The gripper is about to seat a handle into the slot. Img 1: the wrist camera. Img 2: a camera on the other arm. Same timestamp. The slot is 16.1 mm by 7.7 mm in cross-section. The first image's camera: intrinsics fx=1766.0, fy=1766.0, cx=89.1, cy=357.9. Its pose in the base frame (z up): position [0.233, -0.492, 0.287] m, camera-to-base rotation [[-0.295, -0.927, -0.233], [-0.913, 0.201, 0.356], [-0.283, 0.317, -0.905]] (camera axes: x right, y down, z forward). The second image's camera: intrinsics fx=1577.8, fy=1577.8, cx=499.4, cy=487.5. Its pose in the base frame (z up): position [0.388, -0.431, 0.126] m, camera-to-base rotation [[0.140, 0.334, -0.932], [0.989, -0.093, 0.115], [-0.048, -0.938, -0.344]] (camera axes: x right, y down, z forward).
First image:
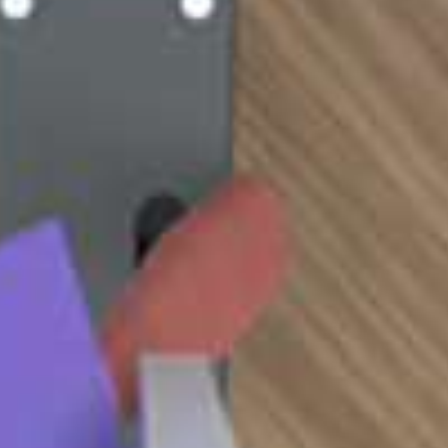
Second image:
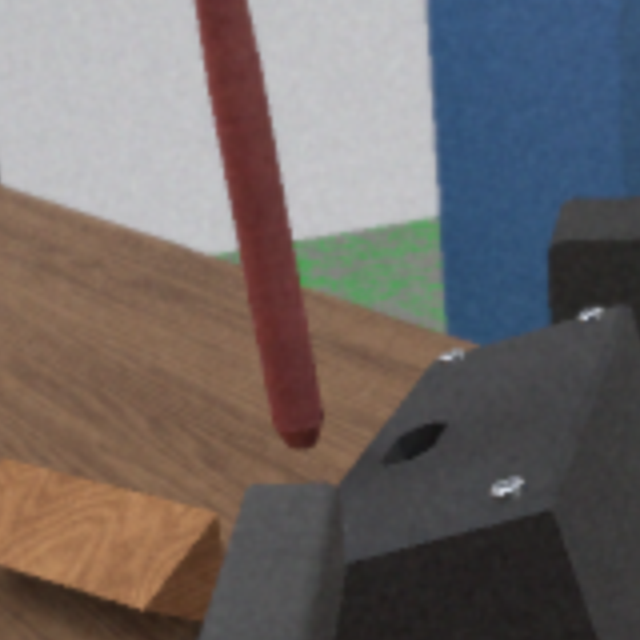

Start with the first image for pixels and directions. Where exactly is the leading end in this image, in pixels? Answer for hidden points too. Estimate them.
[260, 225]
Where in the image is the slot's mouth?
[162, 250]
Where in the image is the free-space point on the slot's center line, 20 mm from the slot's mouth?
[168, 293]
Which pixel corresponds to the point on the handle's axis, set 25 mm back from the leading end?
[230, 256]
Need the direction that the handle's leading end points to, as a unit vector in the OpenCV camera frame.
[0.23, -0.22, 0.95]
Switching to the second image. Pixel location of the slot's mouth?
[414, 442]
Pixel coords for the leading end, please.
[302, 436]
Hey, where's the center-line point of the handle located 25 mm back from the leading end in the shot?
[268, 255]
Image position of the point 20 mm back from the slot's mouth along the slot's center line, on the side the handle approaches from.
[362, 302]
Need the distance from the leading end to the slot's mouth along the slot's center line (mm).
6.3
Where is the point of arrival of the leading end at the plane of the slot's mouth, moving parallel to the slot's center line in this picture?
[319, 479]
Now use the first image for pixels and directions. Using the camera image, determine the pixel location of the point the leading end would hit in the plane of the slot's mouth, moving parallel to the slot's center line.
[255, 213]
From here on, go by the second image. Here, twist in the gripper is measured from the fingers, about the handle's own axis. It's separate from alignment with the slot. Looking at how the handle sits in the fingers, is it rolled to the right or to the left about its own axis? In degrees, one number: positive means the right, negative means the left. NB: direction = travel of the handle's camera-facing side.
+17.2
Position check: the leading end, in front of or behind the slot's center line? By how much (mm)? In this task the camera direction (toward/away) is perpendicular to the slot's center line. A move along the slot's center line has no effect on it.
0.5 mm in front
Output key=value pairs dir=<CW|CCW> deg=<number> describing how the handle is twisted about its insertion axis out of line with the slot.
dir=CCW deg=17.9
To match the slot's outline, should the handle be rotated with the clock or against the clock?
with
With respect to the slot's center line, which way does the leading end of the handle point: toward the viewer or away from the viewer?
Away
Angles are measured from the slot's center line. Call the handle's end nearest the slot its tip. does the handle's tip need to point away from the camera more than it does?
no
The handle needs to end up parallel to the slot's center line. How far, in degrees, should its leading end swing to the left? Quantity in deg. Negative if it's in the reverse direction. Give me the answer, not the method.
-10.5
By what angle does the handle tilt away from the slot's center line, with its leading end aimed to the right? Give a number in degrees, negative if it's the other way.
-10.5
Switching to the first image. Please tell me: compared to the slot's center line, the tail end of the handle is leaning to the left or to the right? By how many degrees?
11.5° left
